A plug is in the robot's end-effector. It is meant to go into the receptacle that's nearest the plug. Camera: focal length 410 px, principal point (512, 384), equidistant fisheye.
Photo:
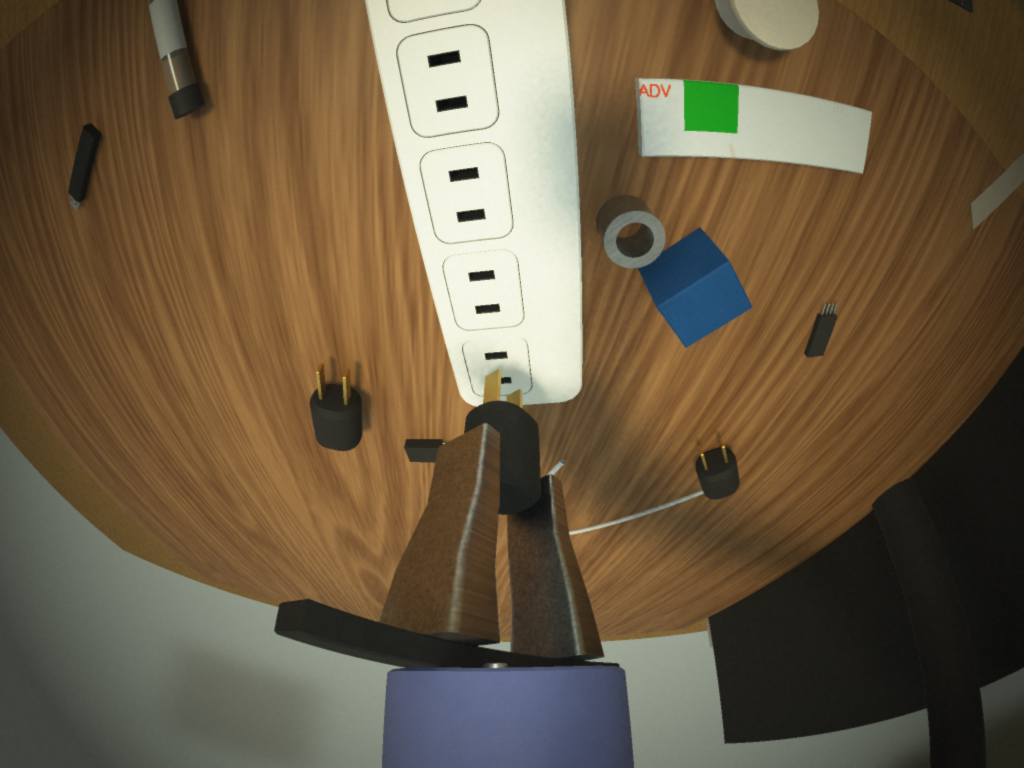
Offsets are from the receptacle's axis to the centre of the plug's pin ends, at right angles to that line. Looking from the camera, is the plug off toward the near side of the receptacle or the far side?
Far side

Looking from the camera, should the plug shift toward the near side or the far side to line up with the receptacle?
Near side

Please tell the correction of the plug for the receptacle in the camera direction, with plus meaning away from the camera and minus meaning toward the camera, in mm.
-3 mm

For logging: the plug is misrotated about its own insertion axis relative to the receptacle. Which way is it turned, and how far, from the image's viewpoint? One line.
counterclockwise 31 degrees

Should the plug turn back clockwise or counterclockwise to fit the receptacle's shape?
clockwise

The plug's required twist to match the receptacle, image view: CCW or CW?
CW

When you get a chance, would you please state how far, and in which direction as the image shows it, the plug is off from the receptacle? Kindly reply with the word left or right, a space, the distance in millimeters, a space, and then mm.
right 2 mm

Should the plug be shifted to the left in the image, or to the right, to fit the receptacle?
It should be shifted to the left.
